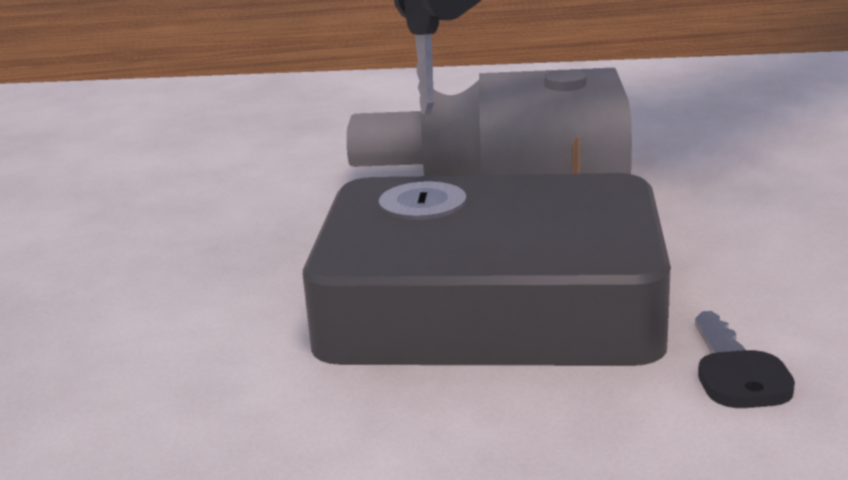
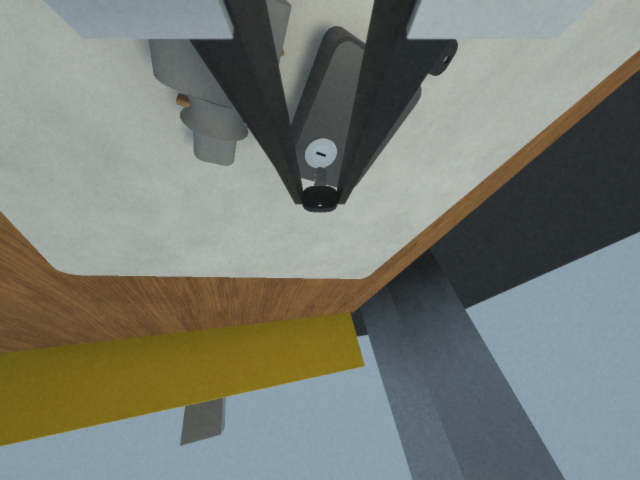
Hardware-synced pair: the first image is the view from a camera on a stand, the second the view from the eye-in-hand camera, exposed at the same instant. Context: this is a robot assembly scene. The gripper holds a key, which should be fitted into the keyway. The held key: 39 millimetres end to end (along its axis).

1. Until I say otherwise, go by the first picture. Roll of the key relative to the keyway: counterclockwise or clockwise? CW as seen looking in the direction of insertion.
counterclockwise

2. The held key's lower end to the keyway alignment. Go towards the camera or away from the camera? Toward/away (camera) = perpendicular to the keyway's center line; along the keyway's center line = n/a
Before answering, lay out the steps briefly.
The first picture: tip at [426, 113], keyway at [422, 197]
The second picture: tip at [320, 168], keyway at [321, 154]
Let g be the gap along the axis, d the offset away from the first picture's camera, and s the offset to the right in the first picture
s ≈ 2.3 mm
In the first picture it looks 21.7 mm out along the axis: 0.92 g + 0.38 d = 21.7
In the second picture it looks -3.5 mm across the axis (right is positive): -0.8 d + 0.6 s = -3.5
Solving: g = 21.1 mm, d = 6.1 mm
=> towards

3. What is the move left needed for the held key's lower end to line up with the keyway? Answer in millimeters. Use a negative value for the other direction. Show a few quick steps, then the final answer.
Tip at [426, 113], keyway at [422, 197]
Gap along the axis ≈ 21.0 mm
Pushed straight in, it lands at [430, 188]
Its miss has a component of 8.8 px right
Scale that way ≈ 3.79 px/mm
Offset = 8.8 / 3.79 = 2.3 mm
=> +2.3

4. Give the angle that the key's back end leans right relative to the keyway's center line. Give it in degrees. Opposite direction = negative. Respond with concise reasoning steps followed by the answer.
Tip at [426, 113]
20 mm back along its center line: [423, 34]
If it were straight, that would be at [421, 37]
The difference has a component of 1.5 px right
At about 3.96 px/mm, that's 1.5 / 3.96 = 0.4 mm
Its back end leans asin(0.4 / 20) = 1° that way, so its tip points left
=> +1

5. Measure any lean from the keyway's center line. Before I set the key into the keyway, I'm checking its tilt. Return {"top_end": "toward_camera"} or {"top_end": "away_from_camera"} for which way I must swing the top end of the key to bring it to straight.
{"top_end": "toward_camera"}

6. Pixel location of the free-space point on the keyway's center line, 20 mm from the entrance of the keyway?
[417, 125]

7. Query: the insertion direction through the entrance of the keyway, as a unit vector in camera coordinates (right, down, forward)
[0.06, 0.91, 0.42]

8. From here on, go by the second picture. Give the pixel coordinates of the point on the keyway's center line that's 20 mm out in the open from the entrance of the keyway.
[327, 172]

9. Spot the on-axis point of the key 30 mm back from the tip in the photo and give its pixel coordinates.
[320, 199]

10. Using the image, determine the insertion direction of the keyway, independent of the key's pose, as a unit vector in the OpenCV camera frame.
[-0.20, -0.80, 0.56]

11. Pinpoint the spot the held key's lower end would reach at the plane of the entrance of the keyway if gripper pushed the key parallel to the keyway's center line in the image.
[313, 149]
